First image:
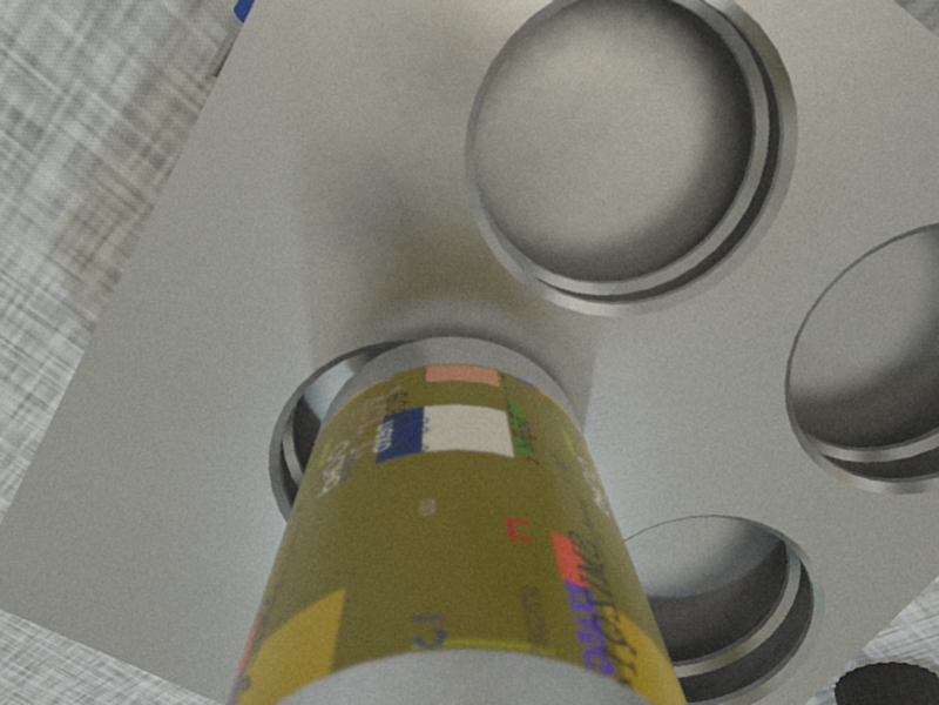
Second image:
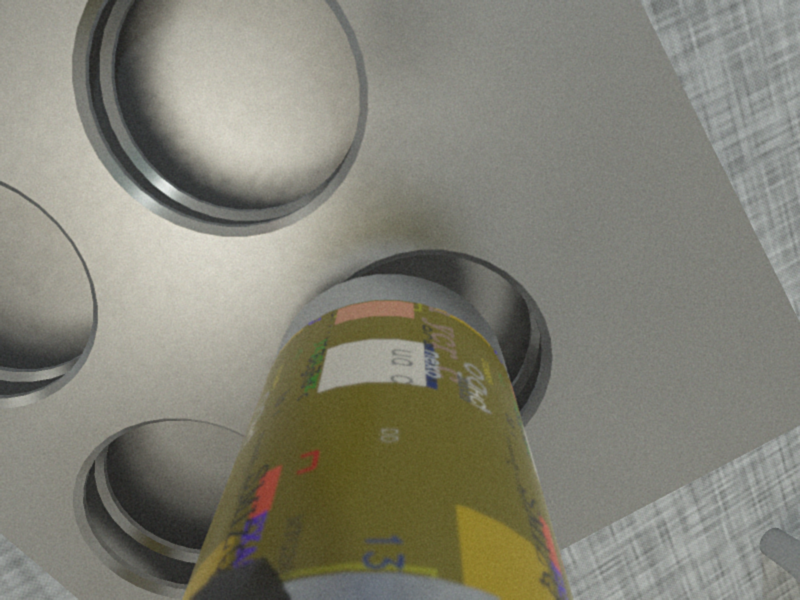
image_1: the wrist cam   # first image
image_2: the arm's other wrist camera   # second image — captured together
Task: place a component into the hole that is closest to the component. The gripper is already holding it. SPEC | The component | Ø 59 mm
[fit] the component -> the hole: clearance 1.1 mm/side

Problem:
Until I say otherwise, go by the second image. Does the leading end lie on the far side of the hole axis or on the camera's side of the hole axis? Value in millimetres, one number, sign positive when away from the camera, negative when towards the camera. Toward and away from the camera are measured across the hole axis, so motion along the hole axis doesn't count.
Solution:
1
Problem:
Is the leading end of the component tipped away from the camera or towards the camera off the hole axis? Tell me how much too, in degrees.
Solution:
1 degree towards
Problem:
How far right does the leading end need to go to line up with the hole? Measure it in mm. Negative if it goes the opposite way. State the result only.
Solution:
10
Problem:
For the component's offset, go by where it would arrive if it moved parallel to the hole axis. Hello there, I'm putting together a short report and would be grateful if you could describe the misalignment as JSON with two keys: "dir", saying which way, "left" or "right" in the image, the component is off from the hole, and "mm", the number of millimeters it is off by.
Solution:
{"dir": "left", "mm": 10}
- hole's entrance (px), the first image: [412, 473]
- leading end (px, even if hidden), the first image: [450, 458]
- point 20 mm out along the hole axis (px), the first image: [406, 524]
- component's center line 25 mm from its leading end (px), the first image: [451, 520]
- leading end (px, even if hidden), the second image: [390, 377]
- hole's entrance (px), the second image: [428, 367]
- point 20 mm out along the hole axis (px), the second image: [433, 407]
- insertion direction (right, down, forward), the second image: [-0.02, -0.38, 0.93]
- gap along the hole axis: 3 mm
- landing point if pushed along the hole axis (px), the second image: [390, 372]
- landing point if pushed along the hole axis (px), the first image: [450, 453]
